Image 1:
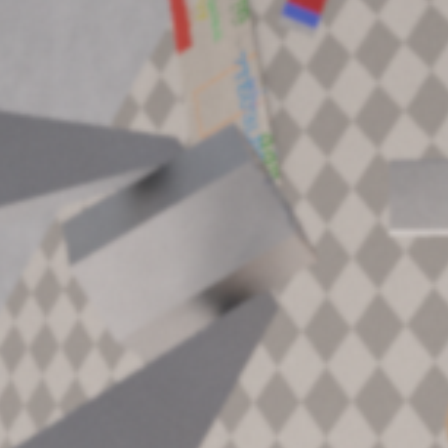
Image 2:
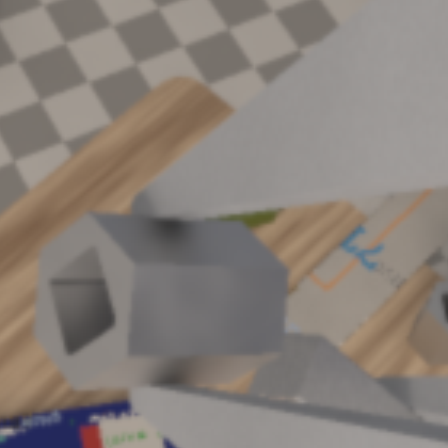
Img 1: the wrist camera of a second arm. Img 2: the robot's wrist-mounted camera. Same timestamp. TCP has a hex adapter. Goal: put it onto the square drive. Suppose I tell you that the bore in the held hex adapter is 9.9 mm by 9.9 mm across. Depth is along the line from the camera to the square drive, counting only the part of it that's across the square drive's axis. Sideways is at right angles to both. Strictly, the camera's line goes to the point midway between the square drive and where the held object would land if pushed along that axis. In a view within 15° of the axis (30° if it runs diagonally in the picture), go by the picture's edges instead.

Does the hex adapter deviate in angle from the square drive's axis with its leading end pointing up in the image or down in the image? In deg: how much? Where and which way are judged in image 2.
Up, 27°

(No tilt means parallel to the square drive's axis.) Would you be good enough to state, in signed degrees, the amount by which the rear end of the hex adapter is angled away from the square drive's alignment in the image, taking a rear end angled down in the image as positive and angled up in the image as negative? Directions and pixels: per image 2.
+27°

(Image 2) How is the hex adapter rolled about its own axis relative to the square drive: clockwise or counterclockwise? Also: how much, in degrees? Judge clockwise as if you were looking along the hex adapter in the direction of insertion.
Counterclockwise, 24°

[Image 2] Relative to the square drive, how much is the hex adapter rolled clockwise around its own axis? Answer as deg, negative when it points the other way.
-24

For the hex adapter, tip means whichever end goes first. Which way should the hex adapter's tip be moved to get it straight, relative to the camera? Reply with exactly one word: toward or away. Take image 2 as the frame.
toward

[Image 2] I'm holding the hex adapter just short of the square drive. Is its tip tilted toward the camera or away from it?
Away from the camera.

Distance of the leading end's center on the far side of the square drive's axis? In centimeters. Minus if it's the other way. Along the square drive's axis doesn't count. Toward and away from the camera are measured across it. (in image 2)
-0.29

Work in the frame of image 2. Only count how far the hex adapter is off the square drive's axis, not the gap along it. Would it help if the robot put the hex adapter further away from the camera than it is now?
Yes
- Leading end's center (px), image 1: [277, 190]
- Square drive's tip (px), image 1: [390, 197]
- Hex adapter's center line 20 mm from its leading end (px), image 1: [136, 274]
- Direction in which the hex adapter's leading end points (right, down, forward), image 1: [0.85, -0.51, 0.11]
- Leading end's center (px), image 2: [236, 302]
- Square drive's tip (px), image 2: [284, 364]
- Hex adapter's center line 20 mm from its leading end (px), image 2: [110, 301]
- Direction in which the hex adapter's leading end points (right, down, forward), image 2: [0.80, 0.04, 0.59]
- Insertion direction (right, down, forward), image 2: [0.71, 0.55, 0.44]
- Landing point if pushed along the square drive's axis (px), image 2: [306, 359]
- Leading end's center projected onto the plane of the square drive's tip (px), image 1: [389, 190]

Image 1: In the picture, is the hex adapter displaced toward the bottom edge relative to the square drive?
No

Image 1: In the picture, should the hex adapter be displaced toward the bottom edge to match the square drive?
Yes
